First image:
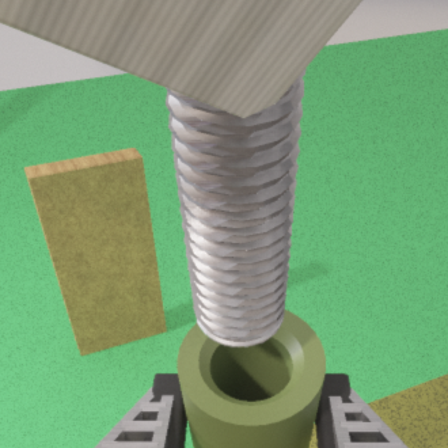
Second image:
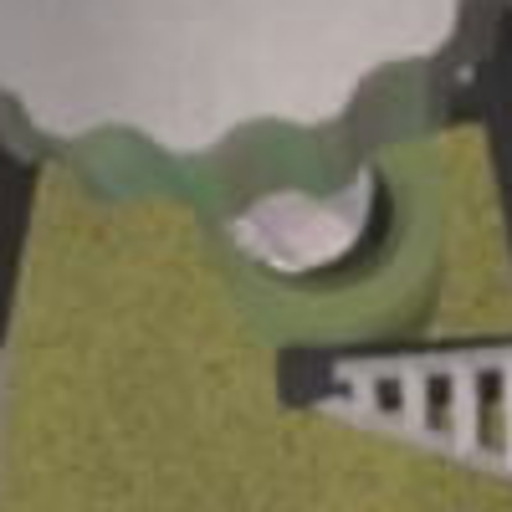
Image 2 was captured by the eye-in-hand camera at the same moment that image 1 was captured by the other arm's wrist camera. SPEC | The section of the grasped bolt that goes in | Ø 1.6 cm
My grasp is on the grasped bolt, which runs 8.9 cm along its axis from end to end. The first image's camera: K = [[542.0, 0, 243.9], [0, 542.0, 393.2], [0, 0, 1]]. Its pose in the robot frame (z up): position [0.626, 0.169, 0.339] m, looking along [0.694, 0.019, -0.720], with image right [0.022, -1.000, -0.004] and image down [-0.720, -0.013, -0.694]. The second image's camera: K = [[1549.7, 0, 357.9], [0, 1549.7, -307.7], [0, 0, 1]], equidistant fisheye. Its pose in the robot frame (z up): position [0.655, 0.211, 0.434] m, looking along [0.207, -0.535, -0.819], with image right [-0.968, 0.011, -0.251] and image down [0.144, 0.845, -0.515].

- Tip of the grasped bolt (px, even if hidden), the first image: (239, 313)
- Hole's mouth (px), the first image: (251, 359)
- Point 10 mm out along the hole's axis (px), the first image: (251, 327)
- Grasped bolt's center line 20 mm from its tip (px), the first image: (237, 223)
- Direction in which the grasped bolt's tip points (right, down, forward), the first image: [0.01, 0.52, 0.86]
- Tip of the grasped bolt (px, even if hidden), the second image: (295, 198)
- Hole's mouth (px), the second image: (321, 204)
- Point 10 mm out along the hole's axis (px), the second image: (316, 182)
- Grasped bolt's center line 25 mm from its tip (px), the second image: (276, 133)
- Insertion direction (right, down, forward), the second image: [0.03, 0.53, 0.84]
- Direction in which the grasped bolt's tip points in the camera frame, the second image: [0.03, 0.53, 0.84]
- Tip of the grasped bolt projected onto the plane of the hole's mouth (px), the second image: (302, 222)
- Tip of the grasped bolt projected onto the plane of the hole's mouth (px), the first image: (240, 350)
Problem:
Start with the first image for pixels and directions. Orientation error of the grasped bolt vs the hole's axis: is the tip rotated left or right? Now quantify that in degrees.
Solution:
0°
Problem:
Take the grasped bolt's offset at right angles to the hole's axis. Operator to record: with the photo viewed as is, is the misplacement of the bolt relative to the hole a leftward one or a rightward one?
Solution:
Leftward
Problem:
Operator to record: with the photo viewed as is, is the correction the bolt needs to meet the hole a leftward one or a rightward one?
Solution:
Rightward
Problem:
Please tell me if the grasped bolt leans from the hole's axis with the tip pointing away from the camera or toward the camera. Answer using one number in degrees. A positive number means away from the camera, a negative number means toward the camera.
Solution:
0
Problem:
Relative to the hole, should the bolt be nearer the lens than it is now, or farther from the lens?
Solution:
Nearer
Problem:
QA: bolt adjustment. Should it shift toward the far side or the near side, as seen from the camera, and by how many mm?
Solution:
Near side, 2.1 mm
